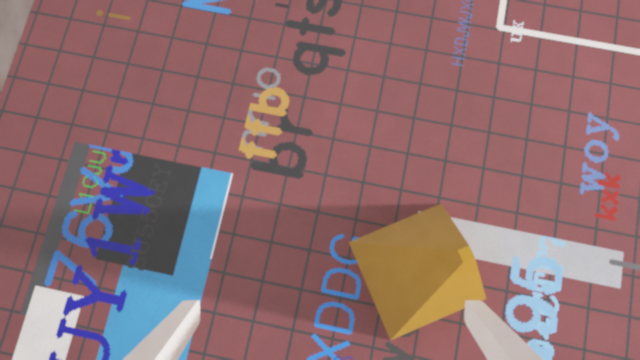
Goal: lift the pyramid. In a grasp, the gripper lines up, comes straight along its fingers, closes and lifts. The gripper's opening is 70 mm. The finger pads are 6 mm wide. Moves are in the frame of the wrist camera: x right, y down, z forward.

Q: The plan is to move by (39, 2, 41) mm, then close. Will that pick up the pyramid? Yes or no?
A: Yes

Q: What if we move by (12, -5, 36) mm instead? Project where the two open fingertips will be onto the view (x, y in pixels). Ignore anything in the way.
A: (261, 269) and (471, 268)

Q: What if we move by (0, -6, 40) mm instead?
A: (226, 264) and (432, 264)

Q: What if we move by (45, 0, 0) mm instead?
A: (370, 309) and (637, 310)

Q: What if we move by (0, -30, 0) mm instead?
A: (199, 195) and (464, 194)

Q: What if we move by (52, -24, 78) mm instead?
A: (368, 204) and (539, 204)

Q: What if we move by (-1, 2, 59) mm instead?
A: (232, 276) and (419, 276)
